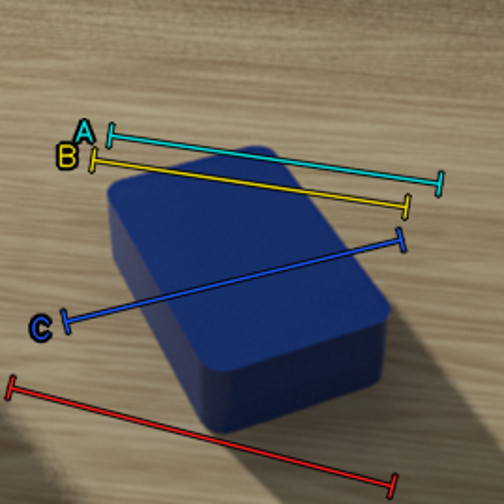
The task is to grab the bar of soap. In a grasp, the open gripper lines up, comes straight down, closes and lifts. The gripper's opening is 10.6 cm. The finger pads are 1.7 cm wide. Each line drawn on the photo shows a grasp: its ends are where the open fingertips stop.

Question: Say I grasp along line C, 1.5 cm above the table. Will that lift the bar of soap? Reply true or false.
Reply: true
